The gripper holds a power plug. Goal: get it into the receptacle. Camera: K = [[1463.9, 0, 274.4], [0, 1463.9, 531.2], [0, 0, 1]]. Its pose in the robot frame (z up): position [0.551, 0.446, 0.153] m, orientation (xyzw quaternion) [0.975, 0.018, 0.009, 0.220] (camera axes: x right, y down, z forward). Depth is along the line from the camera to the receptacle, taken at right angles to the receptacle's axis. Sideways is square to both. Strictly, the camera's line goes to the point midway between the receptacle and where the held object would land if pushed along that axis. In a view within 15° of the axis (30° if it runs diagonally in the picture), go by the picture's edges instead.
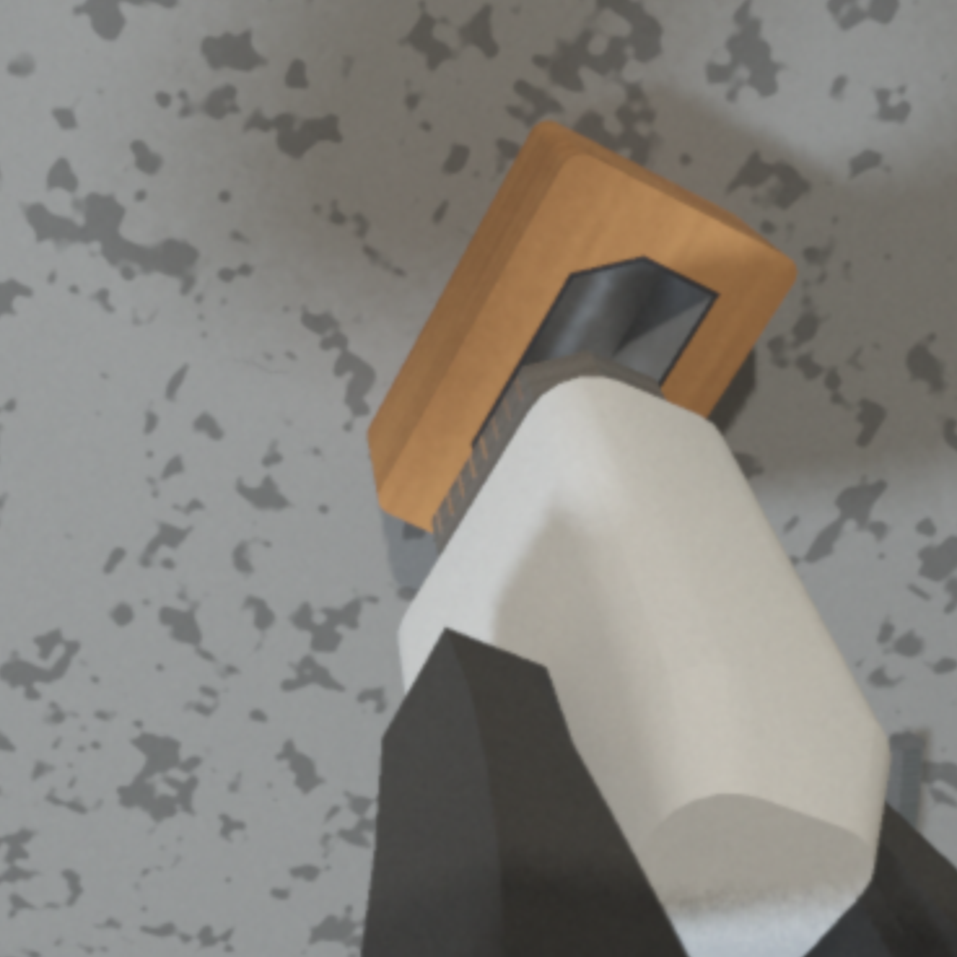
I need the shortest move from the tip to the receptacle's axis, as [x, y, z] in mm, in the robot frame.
[4.3, 5.6, 0.0]
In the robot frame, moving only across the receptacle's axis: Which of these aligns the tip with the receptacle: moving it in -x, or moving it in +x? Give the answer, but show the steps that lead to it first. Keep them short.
Move right ≈ 6.6 mm, along [0.86, 0.51, 0.00]
Move away from the camera ≈ -2.5 mm, along [0.51, -0.86, 0.00]
x: 6.6 × 0.86 + -2.5 × 0.51 = 4.4 mm
Answer: +x
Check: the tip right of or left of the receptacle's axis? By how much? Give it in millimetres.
left, 6.6 mm
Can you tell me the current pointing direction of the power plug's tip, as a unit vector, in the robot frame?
[0.00, 0.13, -0.99]
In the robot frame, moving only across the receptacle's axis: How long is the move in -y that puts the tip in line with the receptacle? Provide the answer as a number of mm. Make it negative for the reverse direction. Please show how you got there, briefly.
Move right ≈ 6.6 mm, along [0.86, 0.51, 0.00]
Move away from the camera ≈ -2.5 mm, along [0.51, -0.86, 0.00]
y: 6.6 × 0.51 + -2.5 × -0.86 = 5.5 mm
Answer: -5.5
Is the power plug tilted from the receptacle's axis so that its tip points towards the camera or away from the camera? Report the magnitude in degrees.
towards, 6°
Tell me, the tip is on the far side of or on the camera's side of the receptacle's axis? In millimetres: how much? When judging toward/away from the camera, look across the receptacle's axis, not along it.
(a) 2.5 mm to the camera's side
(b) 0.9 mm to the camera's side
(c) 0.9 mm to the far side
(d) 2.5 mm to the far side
d
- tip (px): [529, 465]
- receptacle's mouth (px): [580, 390]
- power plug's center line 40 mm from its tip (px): [630, 794]
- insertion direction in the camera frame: [-0.01, -0.43, 0.90]
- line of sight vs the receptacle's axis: 23°
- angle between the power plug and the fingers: 7°
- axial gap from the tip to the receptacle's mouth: 3.7 mm
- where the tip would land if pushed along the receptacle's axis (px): [522, 449]
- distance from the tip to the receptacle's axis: 7.1 mm
